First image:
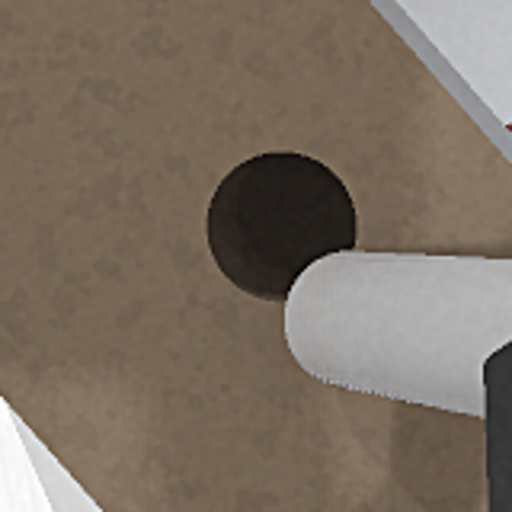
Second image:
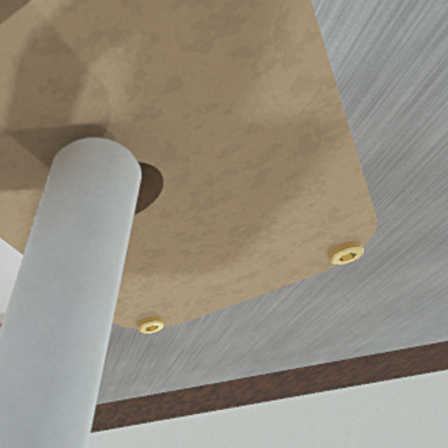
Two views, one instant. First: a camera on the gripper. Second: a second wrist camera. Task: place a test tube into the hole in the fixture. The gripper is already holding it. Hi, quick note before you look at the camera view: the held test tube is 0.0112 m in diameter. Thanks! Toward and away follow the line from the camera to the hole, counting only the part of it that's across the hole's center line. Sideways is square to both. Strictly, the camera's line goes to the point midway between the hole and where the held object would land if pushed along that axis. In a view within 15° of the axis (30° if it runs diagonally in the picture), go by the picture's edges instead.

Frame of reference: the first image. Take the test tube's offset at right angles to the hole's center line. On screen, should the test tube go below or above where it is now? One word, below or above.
above

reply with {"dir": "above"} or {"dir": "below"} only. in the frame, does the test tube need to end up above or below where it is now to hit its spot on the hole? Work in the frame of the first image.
{"dir": "above"}

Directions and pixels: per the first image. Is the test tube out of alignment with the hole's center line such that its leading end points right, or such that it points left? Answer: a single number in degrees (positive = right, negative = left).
-22

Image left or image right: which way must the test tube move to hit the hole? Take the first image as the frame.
Image left

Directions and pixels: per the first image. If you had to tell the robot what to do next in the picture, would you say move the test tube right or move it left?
I'd say move it left.

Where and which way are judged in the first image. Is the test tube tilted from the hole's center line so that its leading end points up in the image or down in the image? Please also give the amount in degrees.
down, 2°

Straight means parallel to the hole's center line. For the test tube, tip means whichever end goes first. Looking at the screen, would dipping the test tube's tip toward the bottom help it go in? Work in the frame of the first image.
No
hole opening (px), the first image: (281,226)
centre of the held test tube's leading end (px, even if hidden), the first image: (344,318)
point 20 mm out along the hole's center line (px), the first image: (267,241)
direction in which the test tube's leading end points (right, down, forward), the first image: [-0.35, -0.01, 0.94]
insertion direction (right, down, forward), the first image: [0.02, -0.05, 1.00]
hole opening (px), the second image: (117,193)
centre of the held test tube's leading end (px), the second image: (96,167)
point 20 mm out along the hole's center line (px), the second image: (155,315)
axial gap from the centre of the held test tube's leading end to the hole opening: 2.0 mm
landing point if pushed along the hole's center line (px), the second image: (93,156)
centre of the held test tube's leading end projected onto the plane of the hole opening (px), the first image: (345,316)

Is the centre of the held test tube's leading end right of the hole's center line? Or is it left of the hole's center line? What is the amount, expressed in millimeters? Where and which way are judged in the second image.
left, 1.6 mm

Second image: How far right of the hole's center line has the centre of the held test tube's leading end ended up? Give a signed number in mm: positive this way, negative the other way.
-1.6
